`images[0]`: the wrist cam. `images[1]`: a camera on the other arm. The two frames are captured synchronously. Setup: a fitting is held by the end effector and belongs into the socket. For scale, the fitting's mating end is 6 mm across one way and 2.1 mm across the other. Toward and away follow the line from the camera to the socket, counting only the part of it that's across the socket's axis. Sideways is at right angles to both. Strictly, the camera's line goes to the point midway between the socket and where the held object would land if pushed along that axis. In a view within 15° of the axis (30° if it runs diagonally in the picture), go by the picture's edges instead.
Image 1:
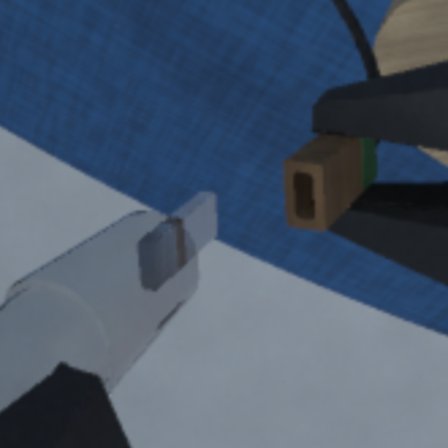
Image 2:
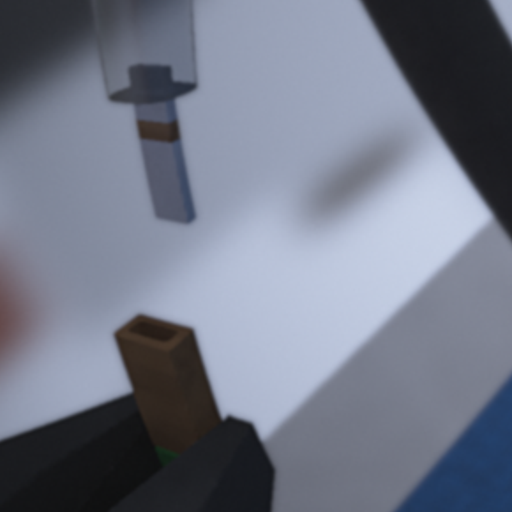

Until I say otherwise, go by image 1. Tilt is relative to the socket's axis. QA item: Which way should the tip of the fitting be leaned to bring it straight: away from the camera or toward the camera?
The tip should be leaned 2° toward the camera.
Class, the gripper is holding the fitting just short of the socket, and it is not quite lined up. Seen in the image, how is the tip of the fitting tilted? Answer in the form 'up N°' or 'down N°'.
up 2°
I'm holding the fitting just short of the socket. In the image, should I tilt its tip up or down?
Down
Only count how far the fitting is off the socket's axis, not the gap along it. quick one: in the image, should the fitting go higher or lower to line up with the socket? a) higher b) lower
b
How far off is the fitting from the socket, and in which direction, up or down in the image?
6 mm up
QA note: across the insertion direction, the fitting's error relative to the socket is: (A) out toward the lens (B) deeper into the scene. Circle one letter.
B
